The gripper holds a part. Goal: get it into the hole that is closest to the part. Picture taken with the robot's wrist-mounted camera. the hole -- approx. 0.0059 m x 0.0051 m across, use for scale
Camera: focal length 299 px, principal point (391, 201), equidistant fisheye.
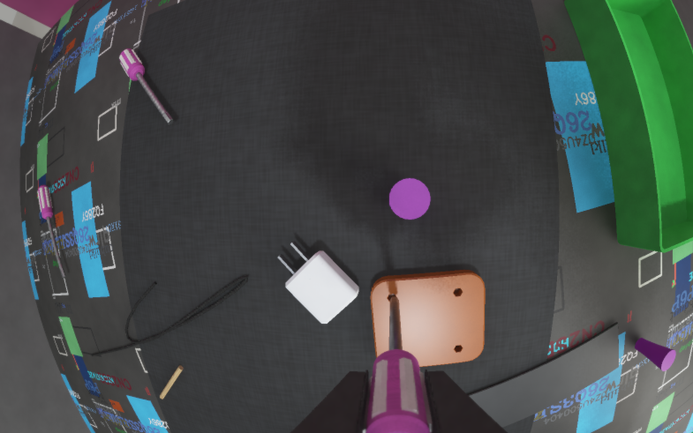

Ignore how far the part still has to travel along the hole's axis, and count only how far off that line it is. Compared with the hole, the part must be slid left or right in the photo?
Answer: Left
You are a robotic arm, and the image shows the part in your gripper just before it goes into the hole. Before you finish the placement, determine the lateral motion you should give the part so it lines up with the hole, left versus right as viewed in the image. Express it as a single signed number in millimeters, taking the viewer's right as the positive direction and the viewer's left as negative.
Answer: -1.5 mm
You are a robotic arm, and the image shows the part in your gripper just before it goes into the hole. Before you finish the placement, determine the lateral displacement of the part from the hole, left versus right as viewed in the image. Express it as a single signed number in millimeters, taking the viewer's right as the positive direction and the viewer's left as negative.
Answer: +1.5 mm
